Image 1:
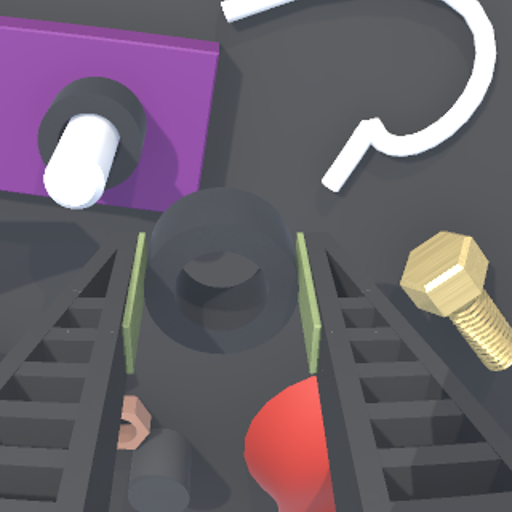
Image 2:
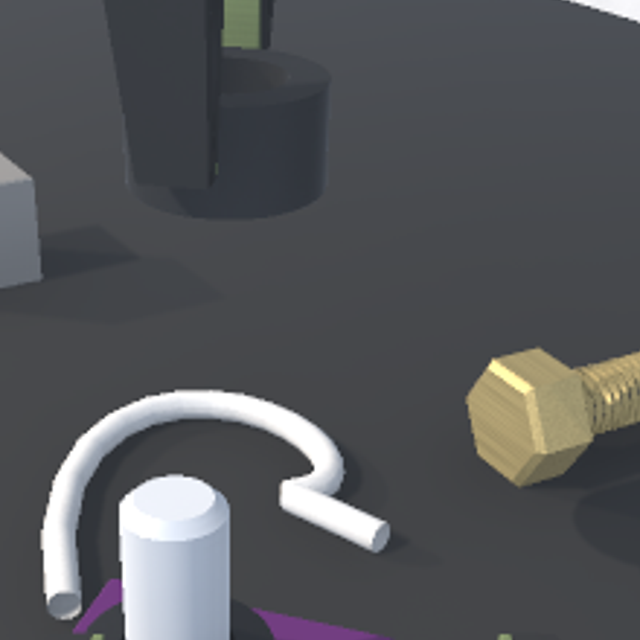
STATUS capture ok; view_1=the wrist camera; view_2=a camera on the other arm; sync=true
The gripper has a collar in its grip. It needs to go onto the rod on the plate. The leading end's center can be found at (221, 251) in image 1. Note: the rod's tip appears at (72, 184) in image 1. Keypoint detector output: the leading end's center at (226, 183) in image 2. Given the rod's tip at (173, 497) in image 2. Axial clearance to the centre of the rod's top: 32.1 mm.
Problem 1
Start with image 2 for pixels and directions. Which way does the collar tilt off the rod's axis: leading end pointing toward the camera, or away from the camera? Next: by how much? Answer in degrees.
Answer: 0 deg
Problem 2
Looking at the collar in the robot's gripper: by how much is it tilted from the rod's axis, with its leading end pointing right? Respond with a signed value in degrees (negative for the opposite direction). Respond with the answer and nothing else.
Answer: 0
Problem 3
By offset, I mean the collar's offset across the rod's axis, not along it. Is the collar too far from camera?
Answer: Yes
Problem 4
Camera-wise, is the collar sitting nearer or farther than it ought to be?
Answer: farther
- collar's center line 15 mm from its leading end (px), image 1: (221, 290)
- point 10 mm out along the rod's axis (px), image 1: (65, 202)
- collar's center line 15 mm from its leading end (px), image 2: (226, 79)
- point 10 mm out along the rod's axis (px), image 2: (172, 435)
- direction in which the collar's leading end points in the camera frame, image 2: [-0.03, 0.82, 0.57]
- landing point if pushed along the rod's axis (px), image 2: (226, 376)
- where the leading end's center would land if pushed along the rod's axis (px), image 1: (220, 185)
